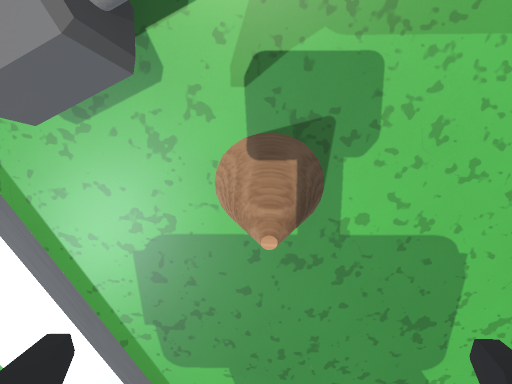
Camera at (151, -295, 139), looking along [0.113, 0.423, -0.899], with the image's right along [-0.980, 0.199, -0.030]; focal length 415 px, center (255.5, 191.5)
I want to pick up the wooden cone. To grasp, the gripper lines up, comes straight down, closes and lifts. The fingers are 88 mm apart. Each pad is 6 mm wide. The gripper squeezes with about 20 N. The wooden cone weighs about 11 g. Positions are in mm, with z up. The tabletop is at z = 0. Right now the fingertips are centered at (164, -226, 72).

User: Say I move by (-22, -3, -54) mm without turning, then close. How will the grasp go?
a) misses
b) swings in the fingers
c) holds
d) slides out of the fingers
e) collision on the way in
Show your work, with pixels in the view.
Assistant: Open fingertips: (201, 202) and (471, 203)
Their height above the table: 18 mm
Way in: clear.
The fingers overlap it by 21 mm from their tips.
Width at the pads: 24 mm
Once gripped, the pads press on it about 25° from head-on.
Weight: about 11 g
Center of mass: (269, 198), 2 mm horizontally from the middle of where it's gripped
The pads can hold that.
Answer: c

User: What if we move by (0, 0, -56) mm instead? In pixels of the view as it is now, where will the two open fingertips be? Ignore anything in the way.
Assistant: (141, 218) and (399, 219)
